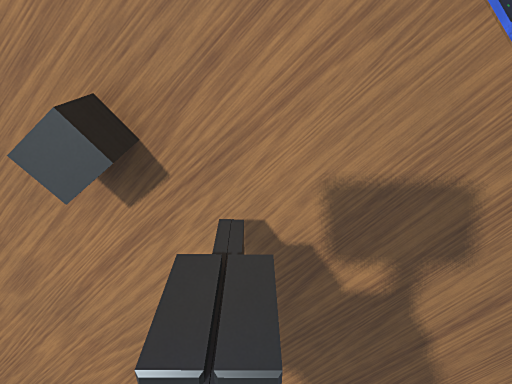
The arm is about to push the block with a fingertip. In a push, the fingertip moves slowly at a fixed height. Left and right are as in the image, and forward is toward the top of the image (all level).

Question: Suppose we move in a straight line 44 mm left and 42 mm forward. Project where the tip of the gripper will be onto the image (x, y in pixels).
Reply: (115, 146)

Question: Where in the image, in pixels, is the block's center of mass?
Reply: (80, 146)

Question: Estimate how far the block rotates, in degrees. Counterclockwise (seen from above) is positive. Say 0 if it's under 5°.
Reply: 19

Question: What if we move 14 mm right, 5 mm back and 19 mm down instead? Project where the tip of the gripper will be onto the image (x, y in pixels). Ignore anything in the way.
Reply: (263, 225)

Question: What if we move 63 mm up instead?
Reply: (215, 374)
